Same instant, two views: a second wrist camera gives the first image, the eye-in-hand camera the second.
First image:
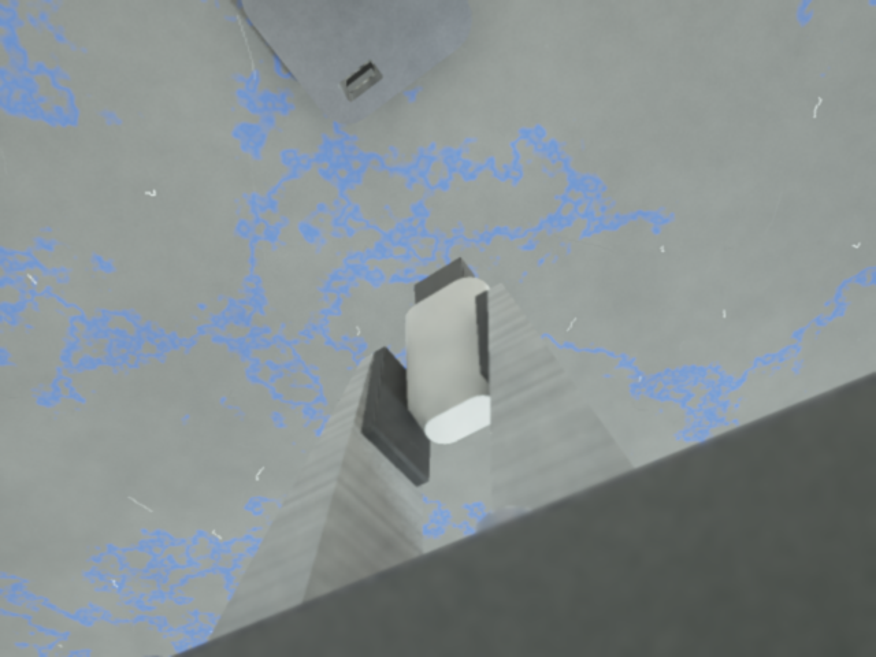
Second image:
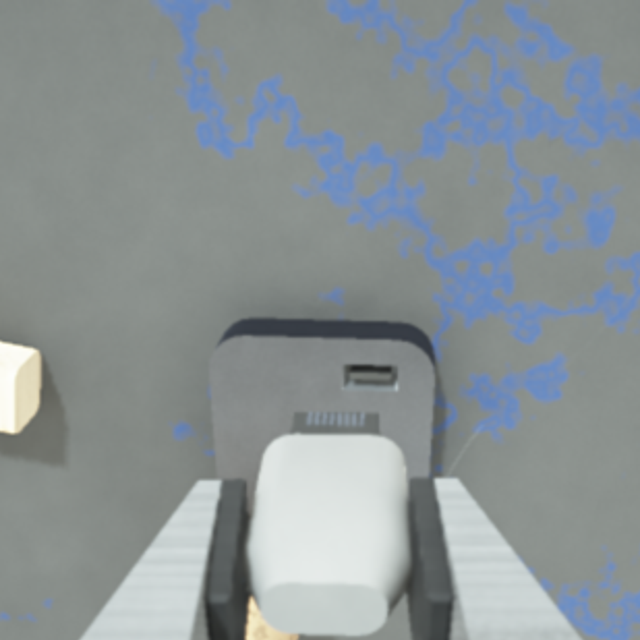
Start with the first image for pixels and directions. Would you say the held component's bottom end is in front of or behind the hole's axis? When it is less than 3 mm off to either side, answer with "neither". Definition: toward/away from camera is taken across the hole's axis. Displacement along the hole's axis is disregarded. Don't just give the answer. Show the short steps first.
The first image: tip at (444, 279), hole at (360, 81)
The second image: tip at (336, 429), hole at (370, 377)
Let g be the gap along the axis, d the offset away from the first image's camera, and s the offset to the right in the first image
s ≈ 11.5 mm
In the first image it looks 35.1 mm out along the axis: 0.22 g + 0.96 d - 0.14 s = 35.1
In the second image it looks 7.0 mm out along the axis: 0.4 g - 0.86 d - 0.33 s = 7.0
Solving: g = 73.2 mm, d = 21.5 mm
So: behind
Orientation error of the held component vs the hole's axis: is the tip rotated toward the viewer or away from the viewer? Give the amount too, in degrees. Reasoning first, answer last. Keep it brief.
Tip at (444, 279)
30 mm back along its center line: (458, 385)
If it were straight, that would be at (468, 380)
The difference has a component of 4.2 px away from the viewer
At about 5.0 px/mm, that's 4.2 / 5.0 = 0.8 mm
Its rear end leans asin(0.8 / 30) = 2° that way, so its tip points toward the viewer
So: toward, 2°
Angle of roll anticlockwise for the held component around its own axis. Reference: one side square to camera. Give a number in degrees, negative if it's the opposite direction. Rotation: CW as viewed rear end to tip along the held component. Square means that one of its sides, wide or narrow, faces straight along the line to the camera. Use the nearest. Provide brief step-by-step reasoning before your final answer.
Across its tip, its midline runs from (421, 293) to (467, 265)
Square to the camera, that would run from (416, 283) to (471, 275)
So it's rolled about 27° anticlockwise
So: 27
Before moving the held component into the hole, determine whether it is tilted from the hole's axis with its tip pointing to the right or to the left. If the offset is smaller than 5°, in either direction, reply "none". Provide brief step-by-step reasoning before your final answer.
Tip at (444, 279)
30 mm back along its center line: (458, 385)
If it were straight, that would be at (468, 380)
The difference has a component of 10.3 px to the left
At about 6.59 px/mm, that's 10.3 / 6.59 = 1.6 mm
Its rear end leans asin(1.6 / 30) = 3° that way, so its tip points to the right
So: none
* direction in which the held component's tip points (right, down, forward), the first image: [-0.07, -0.60, 0.80]
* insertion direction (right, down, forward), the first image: [-0.12, -0.57, 0.81]
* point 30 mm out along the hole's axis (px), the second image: (360, 443)
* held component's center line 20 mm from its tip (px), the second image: (330, 511)
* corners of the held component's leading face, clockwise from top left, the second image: (293, 410), (379, 412), (378, 448), (294, 446)
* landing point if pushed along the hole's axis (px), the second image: (370, 263)
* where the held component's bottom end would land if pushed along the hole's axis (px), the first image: (413, 151)
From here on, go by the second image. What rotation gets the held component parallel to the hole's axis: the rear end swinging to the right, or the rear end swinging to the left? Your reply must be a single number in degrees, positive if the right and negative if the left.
-3
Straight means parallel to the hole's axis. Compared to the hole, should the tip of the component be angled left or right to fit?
Right.
